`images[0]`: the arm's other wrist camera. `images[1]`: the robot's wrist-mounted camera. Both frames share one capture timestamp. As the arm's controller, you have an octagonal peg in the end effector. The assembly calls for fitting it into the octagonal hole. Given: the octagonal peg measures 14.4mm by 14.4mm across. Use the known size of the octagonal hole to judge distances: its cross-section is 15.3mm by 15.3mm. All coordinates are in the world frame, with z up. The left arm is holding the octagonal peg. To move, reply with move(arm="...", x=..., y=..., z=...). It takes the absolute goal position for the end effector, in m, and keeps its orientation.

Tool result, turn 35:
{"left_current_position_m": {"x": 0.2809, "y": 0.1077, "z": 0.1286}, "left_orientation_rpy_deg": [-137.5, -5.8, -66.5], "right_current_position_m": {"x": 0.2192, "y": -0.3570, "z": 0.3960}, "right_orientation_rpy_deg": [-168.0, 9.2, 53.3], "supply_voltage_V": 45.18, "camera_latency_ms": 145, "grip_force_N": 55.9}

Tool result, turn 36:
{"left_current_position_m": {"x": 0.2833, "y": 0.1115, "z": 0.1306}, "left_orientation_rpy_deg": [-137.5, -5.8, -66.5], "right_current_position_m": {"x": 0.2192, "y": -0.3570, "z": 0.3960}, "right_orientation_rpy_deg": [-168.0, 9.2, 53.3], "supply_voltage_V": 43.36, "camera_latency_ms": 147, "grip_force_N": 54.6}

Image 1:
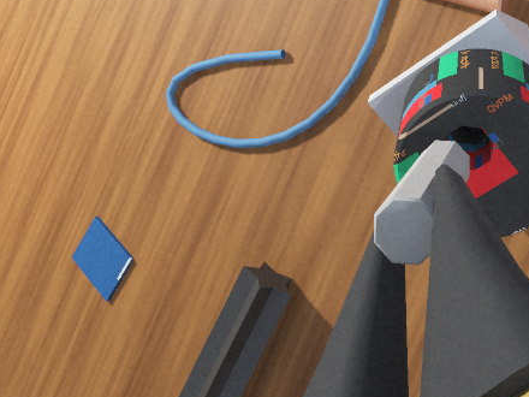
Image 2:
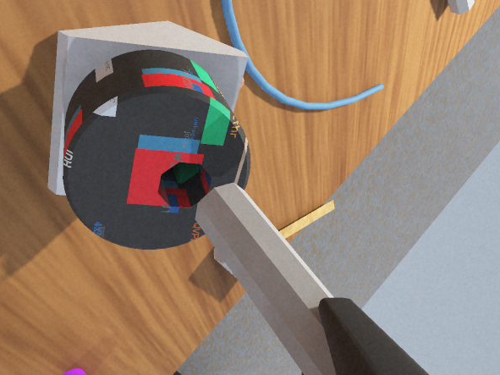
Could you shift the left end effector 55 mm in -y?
move(arm="left", x=0.2833, y=0.0565, z=0.1306)
